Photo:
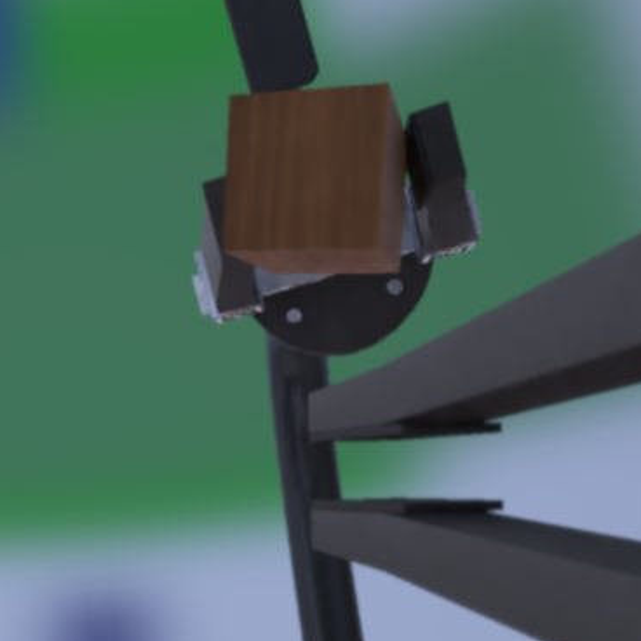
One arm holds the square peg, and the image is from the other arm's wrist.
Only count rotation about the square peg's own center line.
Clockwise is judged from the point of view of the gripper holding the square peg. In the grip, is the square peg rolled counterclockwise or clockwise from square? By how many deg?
counterclockwise, 17.4°
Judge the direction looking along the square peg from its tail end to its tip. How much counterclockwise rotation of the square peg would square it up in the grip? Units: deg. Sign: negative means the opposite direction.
-17.4
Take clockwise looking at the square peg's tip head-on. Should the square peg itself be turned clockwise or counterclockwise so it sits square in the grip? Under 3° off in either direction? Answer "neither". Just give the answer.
counterclockwise
